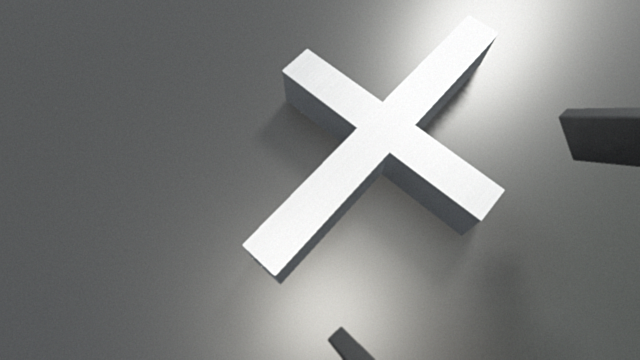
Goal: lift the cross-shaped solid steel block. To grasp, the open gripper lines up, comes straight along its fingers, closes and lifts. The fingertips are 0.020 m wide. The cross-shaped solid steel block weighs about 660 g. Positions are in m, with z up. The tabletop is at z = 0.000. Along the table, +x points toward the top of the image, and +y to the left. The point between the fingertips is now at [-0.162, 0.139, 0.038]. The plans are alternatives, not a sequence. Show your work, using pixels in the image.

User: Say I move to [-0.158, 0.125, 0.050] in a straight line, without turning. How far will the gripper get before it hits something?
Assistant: Path of the gripper's tip: [471, 232] to [528, 208]
Height above the table: 0.038 m to 0.050 m
Nothing is in the way.
Answer: All the way

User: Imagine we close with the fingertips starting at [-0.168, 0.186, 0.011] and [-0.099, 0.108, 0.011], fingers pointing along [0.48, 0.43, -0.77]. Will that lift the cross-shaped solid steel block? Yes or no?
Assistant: Open fingertips: [325, 266] and [496, 113]
Their height above the table: 0.011 m
Way in: clear.
The fingers overlap it by 0.024 m from their tips.
Width at the pads: 0.016 m
Once gripped, the pads press on it head-on.
Weight: about 660 g
Center of mass: [382, 139]
The pads can hold that.
Answer: Yes

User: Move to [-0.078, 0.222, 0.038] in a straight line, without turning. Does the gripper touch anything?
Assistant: Path of the gripper's tip: [471, 232] to [237, 33]
Height above the table: 0.038 m to 0.038 m
Nothing is in the way.
Answer: No.
